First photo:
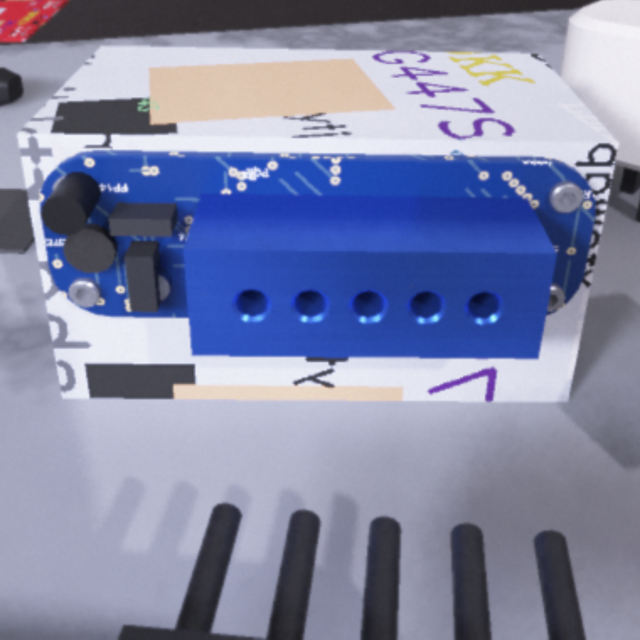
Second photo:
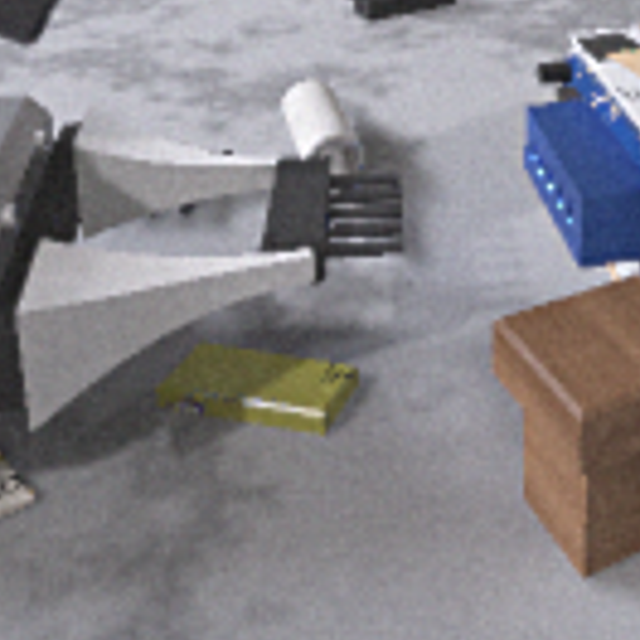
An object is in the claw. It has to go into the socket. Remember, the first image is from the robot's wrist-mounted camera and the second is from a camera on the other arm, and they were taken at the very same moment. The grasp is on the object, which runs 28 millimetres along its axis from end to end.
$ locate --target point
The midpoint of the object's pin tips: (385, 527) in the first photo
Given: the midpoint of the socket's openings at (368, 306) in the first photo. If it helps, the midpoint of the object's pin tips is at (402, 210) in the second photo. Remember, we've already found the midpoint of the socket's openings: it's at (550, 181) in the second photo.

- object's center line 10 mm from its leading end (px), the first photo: (379, 620)
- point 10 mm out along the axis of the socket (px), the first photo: (372, 352)
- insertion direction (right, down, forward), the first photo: [-0.01, -0.43, 0.90]
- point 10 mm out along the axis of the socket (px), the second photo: (508, 186)
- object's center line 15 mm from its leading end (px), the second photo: (331, 214)
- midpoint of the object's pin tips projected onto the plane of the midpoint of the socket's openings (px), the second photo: (550, 191)
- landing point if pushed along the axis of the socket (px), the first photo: (367, 323)

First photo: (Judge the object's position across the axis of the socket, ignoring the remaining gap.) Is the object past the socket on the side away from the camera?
Yes

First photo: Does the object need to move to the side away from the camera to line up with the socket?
No

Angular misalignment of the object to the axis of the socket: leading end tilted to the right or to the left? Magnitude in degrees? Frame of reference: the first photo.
7° right

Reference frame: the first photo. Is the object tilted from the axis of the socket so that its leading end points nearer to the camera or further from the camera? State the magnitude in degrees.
2° further

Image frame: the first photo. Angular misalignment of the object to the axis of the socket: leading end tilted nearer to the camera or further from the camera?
further
